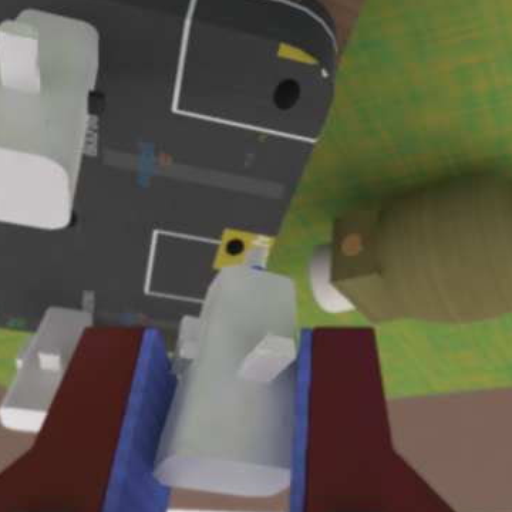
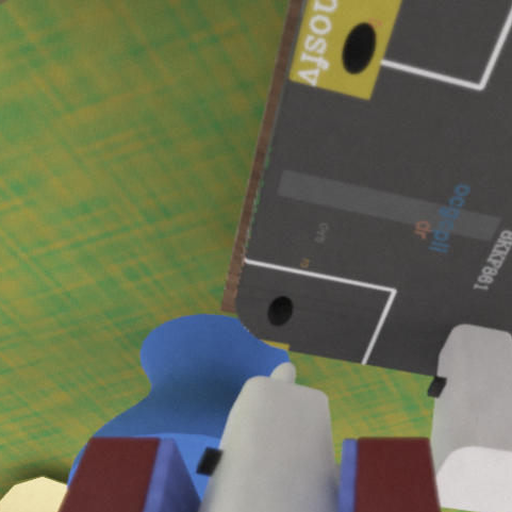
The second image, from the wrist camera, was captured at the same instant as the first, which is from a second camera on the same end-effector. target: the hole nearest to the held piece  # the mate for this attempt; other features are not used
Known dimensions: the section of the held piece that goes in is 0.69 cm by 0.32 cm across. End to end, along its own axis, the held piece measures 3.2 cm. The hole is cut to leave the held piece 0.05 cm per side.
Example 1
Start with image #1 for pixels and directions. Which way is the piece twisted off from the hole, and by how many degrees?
Clockwise, 8°
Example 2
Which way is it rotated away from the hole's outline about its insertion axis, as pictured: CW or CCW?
CW
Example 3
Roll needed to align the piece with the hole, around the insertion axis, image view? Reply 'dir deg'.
ccw 8
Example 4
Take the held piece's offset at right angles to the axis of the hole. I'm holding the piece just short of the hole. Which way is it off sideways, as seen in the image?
Left.
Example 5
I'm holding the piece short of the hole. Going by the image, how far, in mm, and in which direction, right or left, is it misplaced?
1.6 mm, left
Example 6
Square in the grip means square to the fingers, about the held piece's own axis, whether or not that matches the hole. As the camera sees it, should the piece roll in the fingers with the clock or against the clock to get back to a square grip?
against the clock
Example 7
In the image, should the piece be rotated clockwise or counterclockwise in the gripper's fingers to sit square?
counterclockwise
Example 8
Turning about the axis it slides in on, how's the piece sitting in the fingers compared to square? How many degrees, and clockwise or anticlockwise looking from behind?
25 degrees clockwise
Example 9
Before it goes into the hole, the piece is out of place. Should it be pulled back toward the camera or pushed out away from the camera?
Pulled back
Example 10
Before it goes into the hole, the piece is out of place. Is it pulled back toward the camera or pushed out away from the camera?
Pushed out
